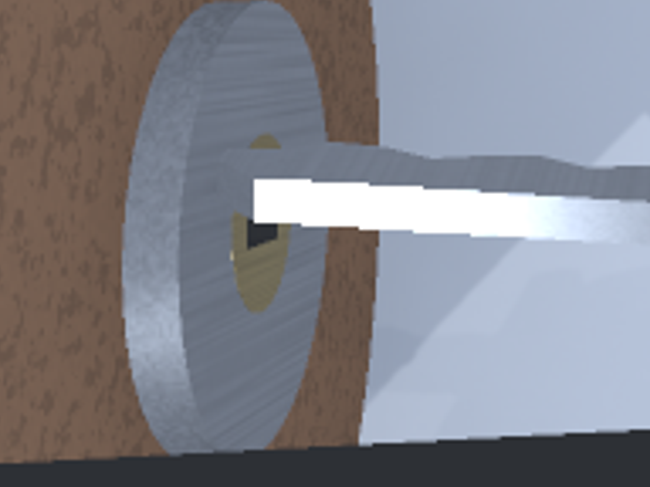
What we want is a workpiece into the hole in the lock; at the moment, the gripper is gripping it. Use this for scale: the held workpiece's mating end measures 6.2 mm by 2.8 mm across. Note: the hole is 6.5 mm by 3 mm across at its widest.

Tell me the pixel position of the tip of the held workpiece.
(222, 175)
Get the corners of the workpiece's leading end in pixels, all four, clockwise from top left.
(227, 148), (226, 189), (217, 202), (217, 160)
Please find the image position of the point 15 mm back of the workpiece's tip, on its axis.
(460, 189)
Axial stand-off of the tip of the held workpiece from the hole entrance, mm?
2.6 mm
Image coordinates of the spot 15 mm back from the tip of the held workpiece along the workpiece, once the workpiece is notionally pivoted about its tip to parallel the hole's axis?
(458, 167)
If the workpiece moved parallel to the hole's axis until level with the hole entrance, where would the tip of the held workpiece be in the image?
(181, 176)
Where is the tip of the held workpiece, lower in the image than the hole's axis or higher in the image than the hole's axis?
Higher
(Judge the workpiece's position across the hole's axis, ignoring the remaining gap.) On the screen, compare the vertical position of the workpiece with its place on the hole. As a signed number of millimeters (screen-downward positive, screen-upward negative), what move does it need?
+3.1 mm
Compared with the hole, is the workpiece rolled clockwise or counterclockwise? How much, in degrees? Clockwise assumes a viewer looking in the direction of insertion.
19° counterclockwise
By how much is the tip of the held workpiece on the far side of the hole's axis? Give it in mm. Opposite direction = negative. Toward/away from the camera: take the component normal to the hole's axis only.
-15.6
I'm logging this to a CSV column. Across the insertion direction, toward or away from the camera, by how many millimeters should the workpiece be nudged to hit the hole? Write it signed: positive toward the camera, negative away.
-15.6
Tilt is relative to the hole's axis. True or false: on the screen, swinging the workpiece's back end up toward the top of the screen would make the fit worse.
False
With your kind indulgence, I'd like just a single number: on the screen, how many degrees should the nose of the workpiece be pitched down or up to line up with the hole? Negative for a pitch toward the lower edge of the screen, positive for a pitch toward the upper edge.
-5°
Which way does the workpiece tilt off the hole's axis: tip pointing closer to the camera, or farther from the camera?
Closer
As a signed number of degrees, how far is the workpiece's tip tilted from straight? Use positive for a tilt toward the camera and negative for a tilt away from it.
+4°
